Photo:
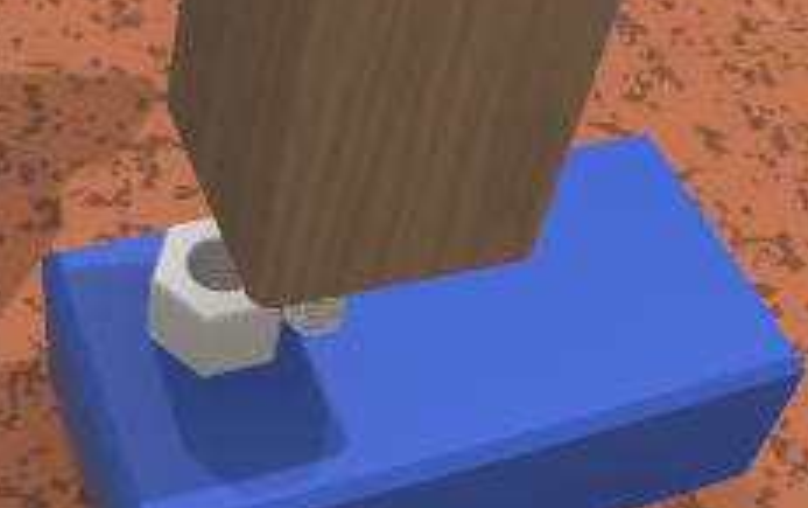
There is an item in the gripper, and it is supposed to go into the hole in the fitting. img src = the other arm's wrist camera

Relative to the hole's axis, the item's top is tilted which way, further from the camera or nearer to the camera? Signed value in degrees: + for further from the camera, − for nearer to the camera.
0.4

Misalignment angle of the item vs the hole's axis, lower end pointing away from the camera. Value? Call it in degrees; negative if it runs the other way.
-0.4

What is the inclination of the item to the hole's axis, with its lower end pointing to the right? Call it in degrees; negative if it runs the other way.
-3.2

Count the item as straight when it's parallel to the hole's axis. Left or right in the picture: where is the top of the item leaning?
Right

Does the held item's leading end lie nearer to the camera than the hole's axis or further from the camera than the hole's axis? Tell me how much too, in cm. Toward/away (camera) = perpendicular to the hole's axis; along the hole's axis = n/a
nearer, 0.52 cm

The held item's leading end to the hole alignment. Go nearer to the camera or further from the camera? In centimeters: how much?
further, 0.52 cm
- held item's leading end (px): (311, 312)
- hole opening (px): (222, 263)
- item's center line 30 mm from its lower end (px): (367, 85)
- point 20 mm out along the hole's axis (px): (234, 117)
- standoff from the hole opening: 0.03 cm
